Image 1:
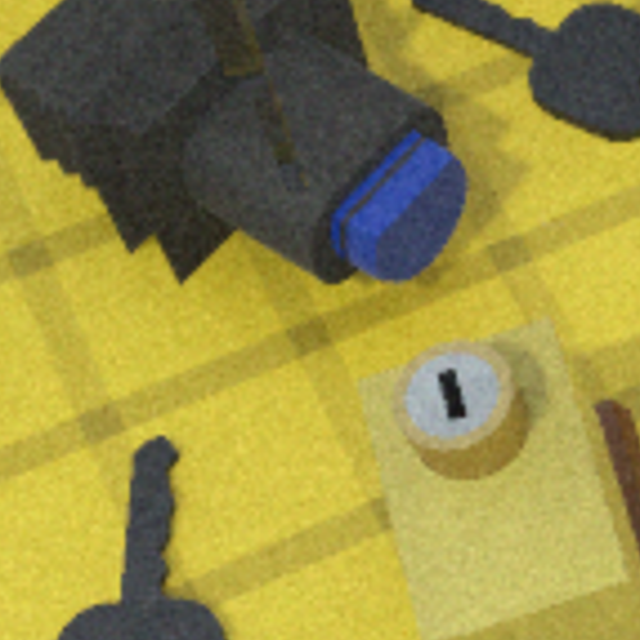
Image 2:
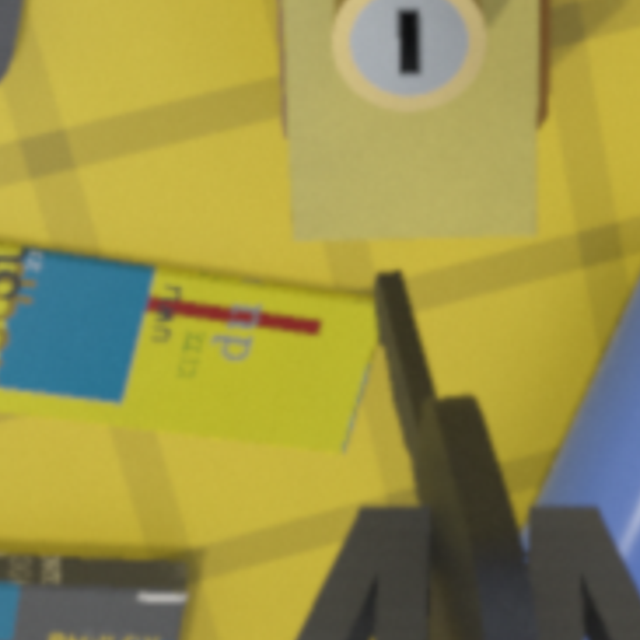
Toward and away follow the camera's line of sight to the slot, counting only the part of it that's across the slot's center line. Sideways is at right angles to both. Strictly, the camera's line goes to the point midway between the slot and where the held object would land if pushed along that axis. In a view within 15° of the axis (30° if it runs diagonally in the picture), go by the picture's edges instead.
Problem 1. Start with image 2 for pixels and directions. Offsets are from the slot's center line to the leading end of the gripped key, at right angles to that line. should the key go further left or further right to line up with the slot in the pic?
further right

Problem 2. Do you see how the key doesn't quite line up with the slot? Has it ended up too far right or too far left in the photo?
It's ended up too far left.

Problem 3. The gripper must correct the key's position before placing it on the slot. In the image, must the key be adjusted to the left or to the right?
To the right

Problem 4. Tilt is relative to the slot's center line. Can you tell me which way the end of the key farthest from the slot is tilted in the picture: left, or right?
Right

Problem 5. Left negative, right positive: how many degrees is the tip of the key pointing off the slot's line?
-7°
